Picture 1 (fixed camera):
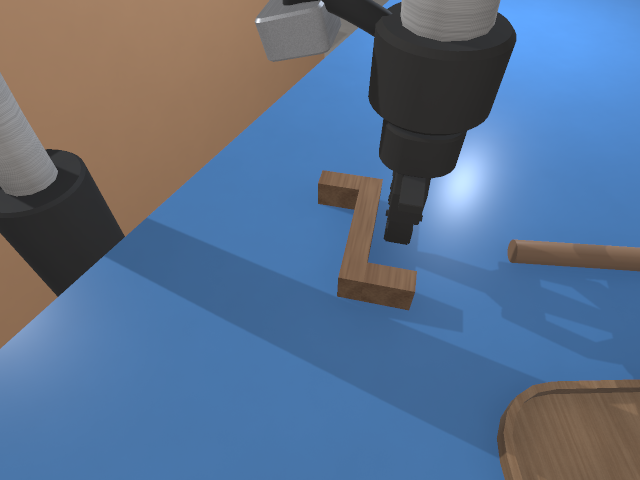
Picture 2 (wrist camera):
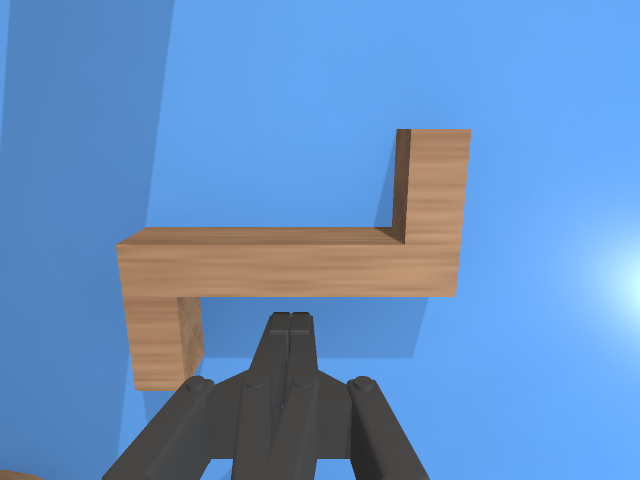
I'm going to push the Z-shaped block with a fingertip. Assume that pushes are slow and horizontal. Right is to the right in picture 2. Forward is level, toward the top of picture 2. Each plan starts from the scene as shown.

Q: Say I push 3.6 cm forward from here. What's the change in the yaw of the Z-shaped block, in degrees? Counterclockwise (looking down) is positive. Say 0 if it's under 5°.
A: 0

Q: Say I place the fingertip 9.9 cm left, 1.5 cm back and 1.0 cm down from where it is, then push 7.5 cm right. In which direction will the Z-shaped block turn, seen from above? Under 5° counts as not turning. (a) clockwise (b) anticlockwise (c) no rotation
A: b

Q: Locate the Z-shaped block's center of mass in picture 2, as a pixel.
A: [291, 259]

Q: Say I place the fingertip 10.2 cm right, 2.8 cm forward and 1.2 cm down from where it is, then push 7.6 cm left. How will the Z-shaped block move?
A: It slides along with almost no turn.

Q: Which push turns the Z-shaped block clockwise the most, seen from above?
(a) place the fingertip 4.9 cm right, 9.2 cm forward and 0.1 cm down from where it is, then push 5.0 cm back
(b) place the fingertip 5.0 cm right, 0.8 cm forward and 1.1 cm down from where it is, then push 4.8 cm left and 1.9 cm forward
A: (a)

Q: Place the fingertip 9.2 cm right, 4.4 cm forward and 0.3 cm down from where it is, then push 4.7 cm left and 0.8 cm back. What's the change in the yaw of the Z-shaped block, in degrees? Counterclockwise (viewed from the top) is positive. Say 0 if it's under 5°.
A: 0
